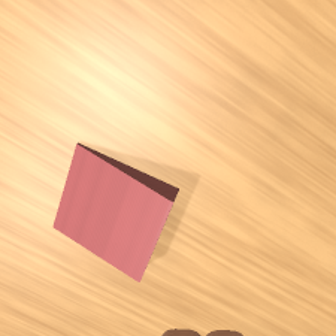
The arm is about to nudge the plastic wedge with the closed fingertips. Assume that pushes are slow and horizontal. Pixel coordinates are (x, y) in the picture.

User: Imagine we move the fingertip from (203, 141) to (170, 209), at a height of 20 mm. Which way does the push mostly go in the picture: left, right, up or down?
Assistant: down

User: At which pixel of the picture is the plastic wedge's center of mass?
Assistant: (125, 218)

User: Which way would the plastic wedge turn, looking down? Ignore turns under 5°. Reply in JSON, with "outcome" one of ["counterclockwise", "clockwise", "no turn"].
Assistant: {"outcome": "clockwise"}
